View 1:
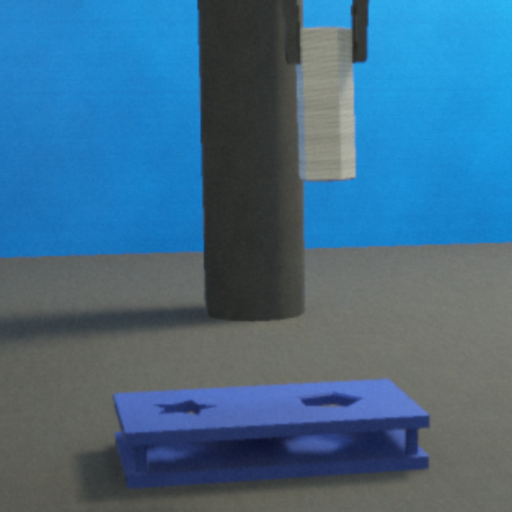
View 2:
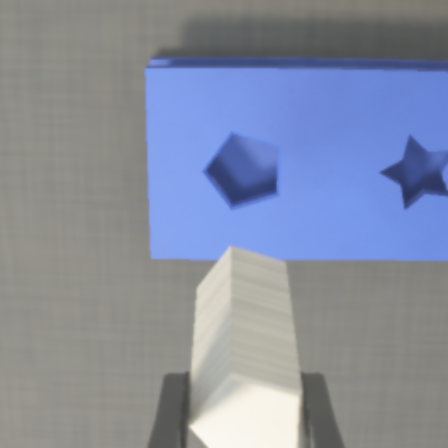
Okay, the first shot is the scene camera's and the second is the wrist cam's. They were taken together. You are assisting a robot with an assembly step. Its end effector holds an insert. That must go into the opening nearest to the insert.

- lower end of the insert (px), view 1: (326, 180)
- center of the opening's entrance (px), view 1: (329, 399)
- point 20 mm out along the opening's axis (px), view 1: (328, 350)
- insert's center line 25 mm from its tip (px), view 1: (324, 115)
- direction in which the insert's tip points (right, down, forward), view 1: [0.02, 0.98, 0.19]
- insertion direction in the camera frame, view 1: [0.00, 0.97, 0.23]
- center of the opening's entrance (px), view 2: (245, 171)
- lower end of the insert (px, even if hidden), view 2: (245, 286)
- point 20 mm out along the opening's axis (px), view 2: (245, 190)
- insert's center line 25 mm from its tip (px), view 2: (247, 338)
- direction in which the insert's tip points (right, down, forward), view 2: [0.00, -0.40, 0.92]
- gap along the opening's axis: 87.5 mm
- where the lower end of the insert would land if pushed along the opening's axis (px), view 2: (245, 176)
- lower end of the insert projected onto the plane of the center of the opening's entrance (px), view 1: (328, 398)
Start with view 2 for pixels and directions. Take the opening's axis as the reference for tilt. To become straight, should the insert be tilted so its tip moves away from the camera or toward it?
It should be tilted so its tip moves away from the camera.
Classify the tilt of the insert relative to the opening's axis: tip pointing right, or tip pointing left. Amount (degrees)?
1 degree left
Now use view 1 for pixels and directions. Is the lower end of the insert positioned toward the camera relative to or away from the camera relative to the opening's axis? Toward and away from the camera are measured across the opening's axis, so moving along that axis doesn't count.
away
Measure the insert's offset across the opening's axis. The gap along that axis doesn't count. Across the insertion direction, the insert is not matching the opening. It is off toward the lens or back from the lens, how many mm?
Back from the lens, 1.7 mm.
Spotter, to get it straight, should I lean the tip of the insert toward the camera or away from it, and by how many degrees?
Away from the camera, 2°
